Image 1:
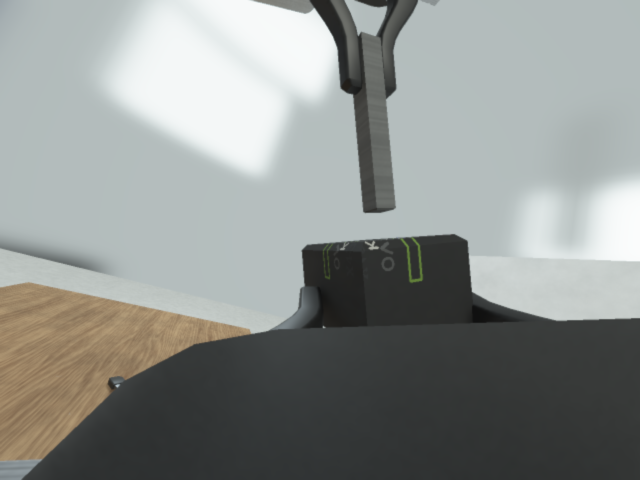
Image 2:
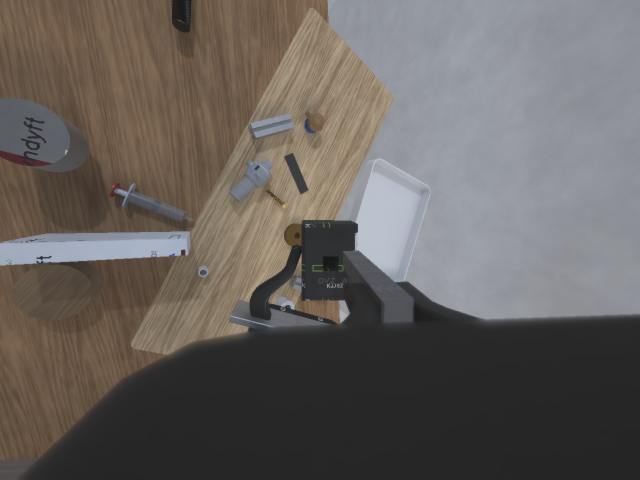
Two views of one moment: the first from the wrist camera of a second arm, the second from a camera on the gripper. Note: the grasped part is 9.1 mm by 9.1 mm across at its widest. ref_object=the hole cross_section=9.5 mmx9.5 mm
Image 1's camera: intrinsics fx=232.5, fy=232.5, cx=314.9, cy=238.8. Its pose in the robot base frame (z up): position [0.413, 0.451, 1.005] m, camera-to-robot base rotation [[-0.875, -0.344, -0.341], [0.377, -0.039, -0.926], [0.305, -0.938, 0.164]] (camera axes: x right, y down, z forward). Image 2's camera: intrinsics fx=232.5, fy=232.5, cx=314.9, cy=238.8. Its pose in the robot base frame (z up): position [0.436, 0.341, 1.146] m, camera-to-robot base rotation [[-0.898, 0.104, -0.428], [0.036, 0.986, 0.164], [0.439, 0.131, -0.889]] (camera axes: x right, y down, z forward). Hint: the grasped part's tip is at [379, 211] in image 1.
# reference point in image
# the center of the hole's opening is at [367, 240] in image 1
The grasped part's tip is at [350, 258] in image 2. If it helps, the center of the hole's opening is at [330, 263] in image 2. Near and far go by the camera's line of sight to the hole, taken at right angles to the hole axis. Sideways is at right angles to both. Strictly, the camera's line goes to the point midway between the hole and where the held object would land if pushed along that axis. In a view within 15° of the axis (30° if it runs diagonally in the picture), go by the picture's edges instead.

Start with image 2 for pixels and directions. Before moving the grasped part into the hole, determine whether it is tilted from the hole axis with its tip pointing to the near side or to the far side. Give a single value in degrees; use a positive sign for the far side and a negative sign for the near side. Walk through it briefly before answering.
If it were straight, the grasped part would be seen about 18° from end-on
It's seen about 17° from end-on
Its rear end leans 18 - 17 = 1° to the near side, so its tip points to the far side
Final answer: 1

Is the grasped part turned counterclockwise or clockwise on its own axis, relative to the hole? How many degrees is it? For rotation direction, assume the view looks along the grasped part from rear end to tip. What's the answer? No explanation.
3 degrees counterclockwise

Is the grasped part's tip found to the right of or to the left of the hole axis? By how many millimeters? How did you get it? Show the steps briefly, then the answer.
Tip at [350, 258], hole at [330, 263]
Gap along the axis ≈ 11.0 mm
Pushed straight in, it lands at [347, 254]
Its miss has a component of 19.5 px right
Scale that way ≈ 1.62 px/mm
Offset = 19.5 / 1.62 = 12.0 mm
Final answer: 12.0 mm right

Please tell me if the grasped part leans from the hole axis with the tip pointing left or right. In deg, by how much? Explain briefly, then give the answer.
Tip at [350, 258]
50 mm back along its center line: [376, 290]
If it were straight, that would be at [376, 292]
The difference has a component of 1.7 px right
At about 2.8 px/mm, that's 1.7 / 2.8 = 0.6 mm
Its rear end leans asin(0.6 / 50) = 1° that way, so its tip points left
Final answer: 1 degree left

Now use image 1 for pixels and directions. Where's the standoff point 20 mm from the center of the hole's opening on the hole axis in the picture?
[363, 185]

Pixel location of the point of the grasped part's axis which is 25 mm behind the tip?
[373, 150]

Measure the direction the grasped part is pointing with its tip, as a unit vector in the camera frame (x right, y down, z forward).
[0.08, 1.00, -0.03]

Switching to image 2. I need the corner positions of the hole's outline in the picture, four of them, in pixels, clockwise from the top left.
[322, 256], [338, 256], [337, 271], [322, 271]

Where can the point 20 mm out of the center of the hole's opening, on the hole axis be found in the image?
[334, 273]

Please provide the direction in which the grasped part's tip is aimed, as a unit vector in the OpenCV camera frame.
[-0.04, -0.15, 0.99]

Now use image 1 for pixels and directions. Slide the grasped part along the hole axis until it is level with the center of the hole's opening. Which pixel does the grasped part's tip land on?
[381, 238]
